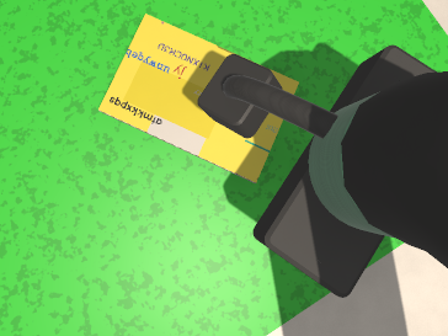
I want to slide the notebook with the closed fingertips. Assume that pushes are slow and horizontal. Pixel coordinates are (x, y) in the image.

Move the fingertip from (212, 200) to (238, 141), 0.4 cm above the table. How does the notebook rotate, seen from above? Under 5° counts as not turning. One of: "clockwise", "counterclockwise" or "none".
counterclockwise
